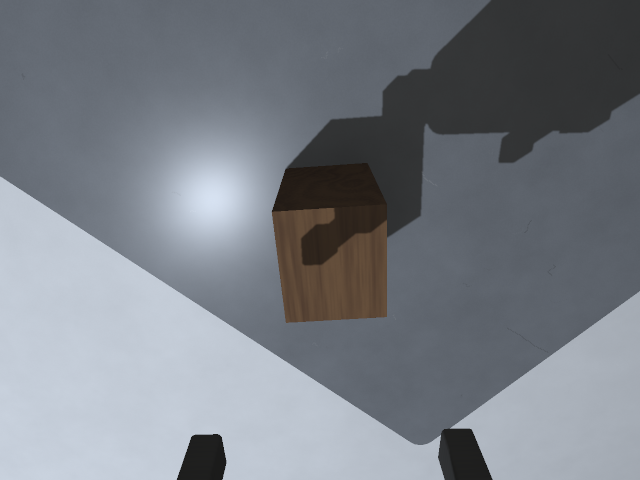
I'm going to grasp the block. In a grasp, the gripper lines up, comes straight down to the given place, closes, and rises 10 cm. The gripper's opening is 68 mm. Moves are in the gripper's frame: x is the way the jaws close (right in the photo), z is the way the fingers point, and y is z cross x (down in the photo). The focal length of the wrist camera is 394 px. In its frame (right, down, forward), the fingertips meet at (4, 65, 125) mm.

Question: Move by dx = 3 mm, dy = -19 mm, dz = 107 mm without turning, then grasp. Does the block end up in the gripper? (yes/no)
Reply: yes
